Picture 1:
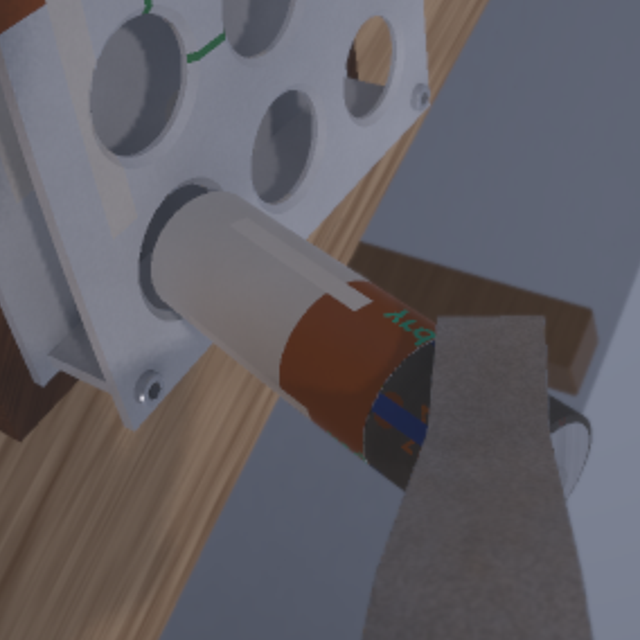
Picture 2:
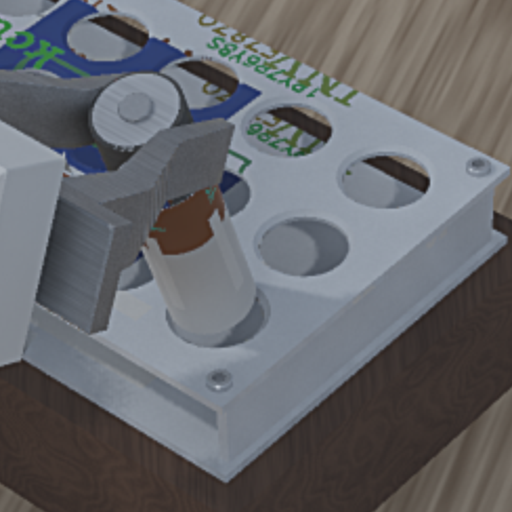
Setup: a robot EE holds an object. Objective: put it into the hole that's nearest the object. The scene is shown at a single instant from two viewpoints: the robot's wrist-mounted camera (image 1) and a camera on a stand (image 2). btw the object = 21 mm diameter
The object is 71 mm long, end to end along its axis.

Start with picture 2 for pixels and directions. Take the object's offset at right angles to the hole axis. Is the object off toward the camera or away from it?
away
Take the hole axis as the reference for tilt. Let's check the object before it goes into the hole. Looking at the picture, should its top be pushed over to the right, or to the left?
Right
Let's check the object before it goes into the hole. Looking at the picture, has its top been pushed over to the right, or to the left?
Left
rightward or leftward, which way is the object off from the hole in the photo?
leftward
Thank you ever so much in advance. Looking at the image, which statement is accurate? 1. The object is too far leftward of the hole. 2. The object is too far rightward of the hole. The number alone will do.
1
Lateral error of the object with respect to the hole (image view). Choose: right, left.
Left
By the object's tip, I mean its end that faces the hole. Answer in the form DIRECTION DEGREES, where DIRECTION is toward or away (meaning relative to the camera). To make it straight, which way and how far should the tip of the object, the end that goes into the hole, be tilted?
toward 12.4
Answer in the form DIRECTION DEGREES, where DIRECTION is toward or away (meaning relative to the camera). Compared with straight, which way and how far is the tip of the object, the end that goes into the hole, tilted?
away 12.4
